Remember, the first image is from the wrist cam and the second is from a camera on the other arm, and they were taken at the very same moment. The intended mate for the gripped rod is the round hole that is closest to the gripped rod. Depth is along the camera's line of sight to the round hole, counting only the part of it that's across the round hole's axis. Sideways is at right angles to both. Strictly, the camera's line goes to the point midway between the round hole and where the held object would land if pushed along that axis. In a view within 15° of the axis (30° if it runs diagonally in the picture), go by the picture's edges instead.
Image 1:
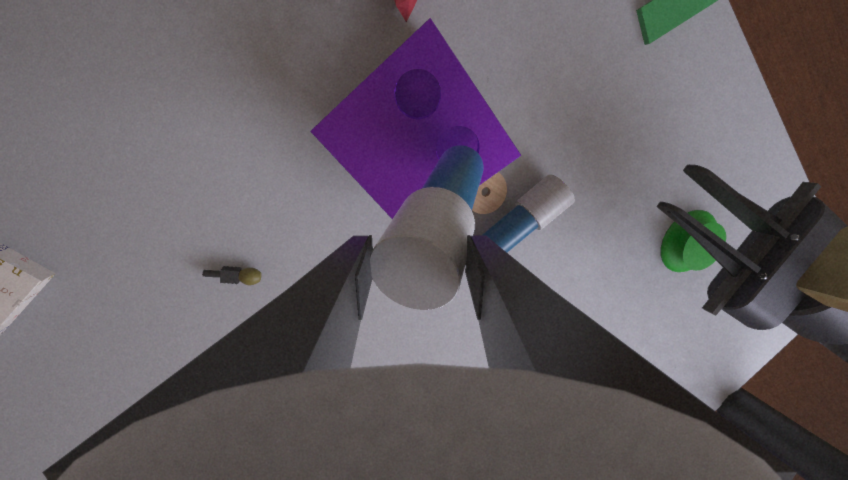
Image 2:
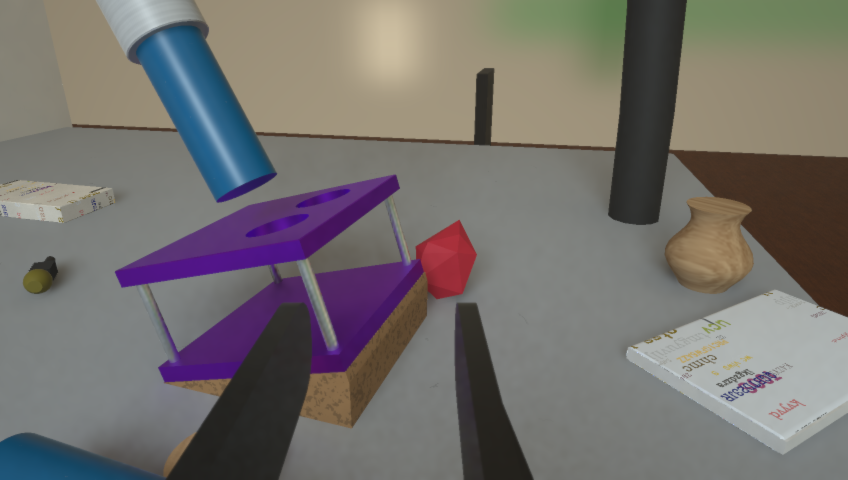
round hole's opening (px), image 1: [457, 148]
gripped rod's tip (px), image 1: [460, 167]
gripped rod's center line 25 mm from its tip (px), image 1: [453, 184]
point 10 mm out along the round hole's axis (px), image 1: [459, 152]
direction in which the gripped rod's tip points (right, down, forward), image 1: [0.26, -0.54, 0.80]
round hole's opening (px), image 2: [277, 225]
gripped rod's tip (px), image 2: [247, 187]
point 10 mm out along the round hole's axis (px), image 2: [269, 203]
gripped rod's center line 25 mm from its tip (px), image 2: [218, 134]
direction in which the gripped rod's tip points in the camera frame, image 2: [0.46, 0.89, 0.08]
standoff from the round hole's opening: 19 mm
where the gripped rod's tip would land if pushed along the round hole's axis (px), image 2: [263, 230]
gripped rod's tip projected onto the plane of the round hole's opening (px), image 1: [457, 158]

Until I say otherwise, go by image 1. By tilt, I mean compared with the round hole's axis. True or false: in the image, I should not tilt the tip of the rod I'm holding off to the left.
False

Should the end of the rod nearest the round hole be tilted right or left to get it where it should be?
left

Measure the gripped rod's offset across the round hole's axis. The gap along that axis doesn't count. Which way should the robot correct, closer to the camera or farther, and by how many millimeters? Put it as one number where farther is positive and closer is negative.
-6 mm
